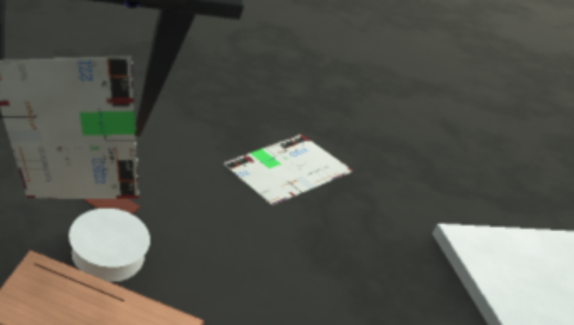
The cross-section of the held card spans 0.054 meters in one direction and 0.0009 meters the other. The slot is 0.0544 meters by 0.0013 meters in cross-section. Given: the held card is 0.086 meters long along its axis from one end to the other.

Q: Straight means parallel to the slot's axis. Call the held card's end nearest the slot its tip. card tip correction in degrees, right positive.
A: -7.8
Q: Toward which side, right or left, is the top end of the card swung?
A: left
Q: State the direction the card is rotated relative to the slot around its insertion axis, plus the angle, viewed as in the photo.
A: counterclockwise, 21.1°
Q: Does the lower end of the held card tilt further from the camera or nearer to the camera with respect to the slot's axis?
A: further
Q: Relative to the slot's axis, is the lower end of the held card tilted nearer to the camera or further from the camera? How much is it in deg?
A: further, 11.7 deg
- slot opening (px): (77, 281)
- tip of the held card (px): (82, 197)
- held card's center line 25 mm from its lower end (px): (76, 164)
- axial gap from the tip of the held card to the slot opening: 0.0600 m
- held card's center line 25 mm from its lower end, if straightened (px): (84, 156)
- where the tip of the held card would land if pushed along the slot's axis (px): (77, 279)
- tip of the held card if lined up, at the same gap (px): (82, 199)
